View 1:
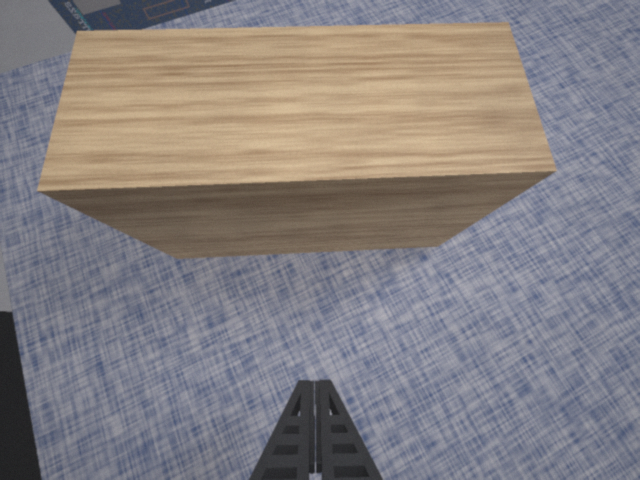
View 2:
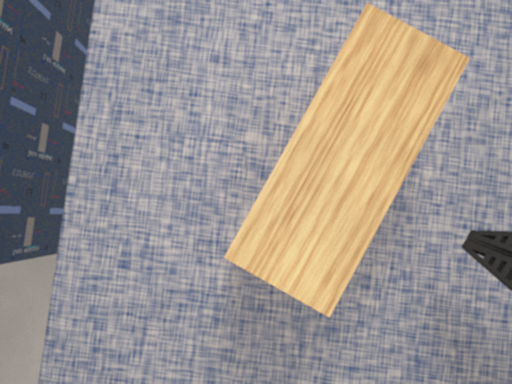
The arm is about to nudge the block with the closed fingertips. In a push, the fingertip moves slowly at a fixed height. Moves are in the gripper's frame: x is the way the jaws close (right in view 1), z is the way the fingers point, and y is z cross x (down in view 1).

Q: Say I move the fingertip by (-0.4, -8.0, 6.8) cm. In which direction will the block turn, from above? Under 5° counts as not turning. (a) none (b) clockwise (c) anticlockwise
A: a
